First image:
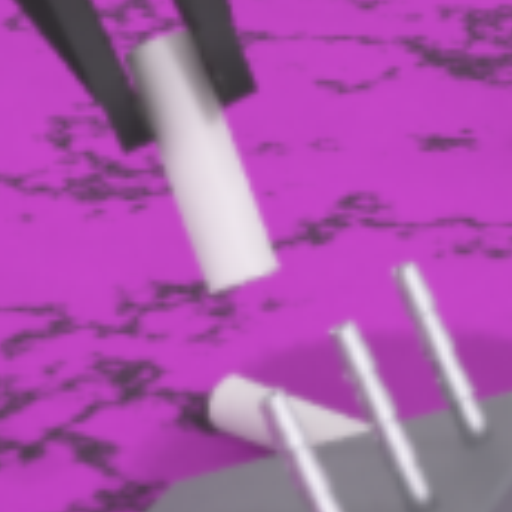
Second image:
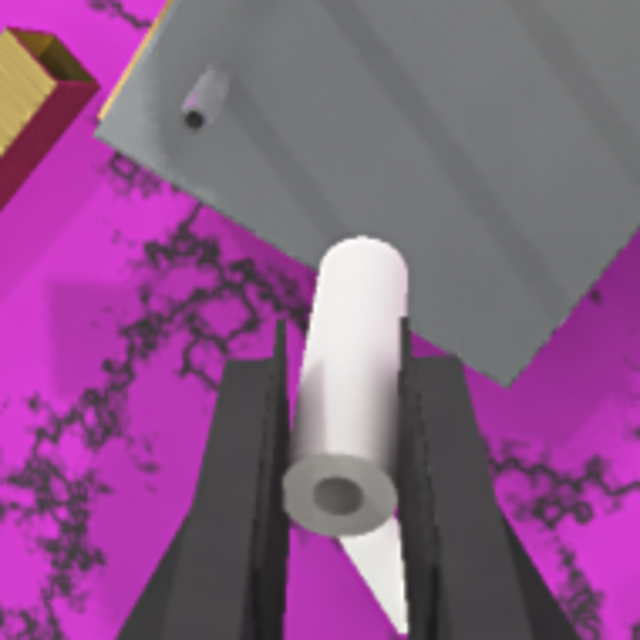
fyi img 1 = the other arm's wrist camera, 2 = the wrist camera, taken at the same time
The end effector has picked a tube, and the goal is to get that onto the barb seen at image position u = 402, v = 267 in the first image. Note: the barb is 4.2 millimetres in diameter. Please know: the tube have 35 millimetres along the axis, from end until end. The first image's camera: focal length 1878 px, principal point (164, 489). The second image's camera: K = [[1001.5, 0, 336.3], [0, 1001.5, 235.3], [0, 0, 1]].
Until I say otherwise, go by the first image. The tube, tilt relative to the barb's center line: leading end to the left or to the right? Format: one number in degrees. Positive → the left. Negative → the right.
5
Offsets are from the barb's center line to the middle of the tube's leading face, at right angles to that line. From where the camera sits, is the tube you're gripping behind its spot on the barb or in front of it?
Behind
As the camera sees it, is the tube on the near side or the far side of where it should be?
the far side
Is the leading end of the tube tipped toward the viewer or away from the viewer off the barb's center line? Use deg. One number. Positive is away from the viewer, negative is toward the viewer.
-11
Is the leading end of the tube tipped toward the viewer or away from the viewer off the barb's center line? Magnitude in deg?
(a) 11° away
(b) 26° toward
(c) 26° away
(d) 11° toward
d
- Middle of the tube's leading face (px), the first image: (244, 282)
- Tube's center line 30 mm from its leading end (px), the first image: (170, 77)
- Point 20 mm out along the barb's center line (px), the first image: (340, 126)
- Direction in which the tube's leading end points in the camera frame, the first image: [0.35, 0.94, 0.07]
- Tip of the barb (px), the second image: (194, 120)
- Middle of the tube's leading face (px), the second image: (363, 273)
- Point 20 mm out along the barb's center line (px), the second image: (166, 170)
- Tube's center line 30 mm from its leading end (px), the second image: (342, 457)
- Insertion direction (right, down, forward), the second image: [0.00, -0.35, 0.94]
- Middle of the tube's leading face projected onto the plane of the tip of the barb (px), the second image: (363, 260)
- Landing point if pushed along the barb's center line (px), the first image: (257, 308)
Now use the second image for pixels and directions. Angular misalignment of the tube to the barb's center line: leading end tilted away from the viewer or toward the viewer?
Toward
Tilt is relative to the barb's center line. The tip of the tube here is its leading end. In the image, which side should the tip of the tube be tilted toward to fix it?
Left
